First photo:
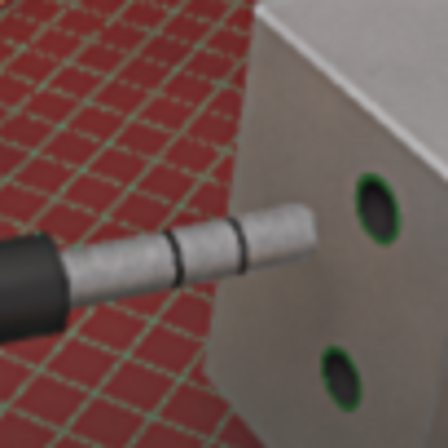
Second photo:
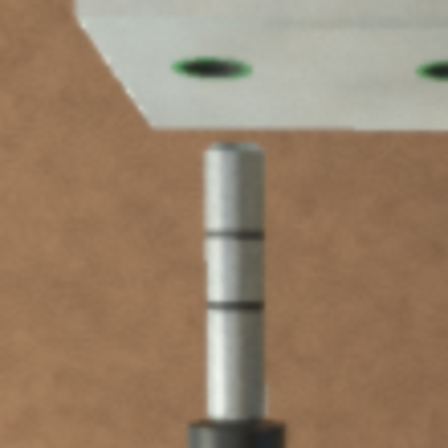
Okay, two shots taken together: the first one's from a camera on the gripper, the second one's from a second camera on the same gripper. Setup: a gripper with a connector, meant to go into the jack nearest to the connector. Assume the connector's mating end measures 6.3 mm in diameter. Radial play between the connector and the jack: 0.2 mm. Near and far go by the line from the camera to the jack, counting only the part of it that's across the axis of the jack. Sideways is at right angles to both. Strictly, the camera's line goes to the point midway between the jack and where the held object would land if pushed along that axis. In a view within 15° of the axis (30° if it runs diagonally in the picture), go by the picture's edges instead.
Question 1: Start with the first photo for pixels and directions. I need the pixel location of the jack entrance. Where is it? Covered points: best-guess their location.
[377, 209]

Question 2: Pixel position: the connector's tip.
[310, 229]

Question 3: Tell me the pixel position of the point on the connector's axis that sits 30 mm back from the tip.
[52, 282]

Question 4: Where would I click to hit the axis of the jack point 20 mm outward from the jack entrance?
[225, 261]

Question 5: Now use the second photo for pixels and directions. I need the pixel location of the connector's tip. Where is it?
[234, 143]

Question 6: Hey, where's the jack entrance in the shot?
[212, 68]

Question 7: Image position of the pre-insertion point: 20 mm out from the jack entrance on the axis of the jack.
[210, 262]

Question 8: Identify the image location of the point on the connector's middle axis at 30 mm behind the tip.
[237, 424]

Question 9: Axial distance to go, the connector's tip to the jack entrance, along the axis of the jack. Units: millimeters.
7.0 mm

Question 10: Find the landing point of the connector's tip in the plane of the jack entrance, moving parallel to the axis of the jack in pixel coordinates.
[235, 75]

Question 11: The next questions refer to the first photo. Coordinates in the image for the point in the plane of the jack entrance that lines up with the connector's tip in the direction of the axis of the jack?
[360, 212]

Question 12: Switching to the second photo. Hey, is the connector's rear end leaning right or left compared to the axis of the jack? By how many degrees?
right, 1°

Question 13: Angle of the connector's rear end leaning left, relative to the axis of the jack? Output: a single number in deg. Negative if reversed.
-1

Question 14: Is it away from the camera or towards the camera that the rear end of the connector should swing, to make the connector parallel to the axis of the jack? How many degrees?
towards, 8°

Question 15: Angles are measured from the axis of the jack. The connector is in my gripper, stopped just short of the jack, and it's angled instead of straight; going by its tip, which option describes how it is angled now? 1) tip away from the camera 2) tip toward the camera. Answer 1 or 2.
2

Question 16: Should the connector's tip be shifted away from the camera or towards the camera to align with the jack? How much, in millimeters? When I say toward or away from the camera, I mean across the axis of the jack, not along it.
towards, 2.3 mm

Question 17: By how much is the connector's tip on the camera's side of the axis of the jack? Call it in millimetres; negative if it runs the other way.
-2.3

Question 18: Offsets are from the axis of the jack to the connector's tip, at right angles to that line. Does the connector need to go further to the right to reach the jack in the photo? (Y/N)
N

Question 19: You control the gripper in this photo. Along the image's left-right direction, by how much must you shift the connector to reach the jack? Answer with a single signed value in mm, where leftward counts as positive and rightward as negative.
+2.5 mm

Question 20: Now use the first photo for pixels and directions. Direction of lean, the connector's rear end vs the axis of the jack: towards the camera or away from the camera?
away

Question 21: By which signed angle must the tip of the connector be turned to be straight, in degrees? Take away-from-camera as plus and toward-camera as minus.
+6°

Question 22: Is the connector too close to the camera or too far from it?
Too far

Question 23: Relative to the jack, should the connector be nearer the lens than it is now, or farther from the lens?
Nearer
